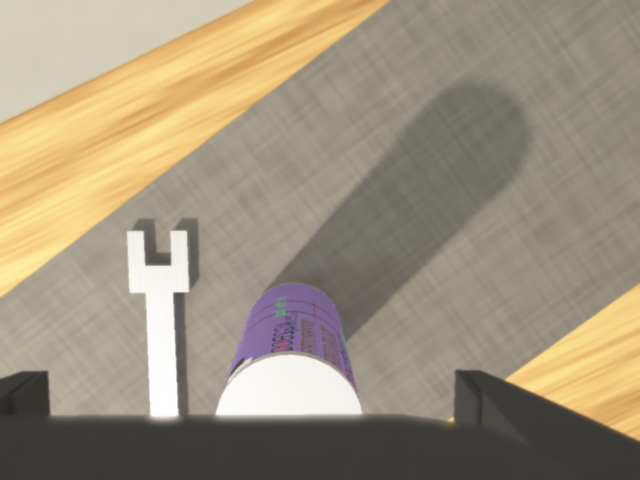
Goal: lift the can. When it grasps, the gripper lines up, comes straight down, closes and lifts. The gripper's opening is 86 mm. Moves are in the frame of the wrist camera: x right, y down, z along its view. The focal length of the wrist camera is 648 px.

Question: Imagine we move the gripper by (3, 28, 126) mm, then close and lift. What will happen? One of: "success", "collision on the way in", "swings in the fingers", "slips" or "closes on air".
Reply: success

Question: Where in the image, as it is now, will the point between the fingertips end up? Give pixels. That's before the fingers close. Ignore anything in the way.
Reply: (291, 392)

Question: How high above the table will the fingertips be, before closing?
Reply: 101 mm

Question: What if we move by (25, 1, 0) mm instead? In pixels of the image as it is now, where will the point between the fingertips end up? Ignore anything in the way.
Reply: (369, 402)

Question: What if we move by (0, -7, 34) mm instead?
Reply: (266, 343)
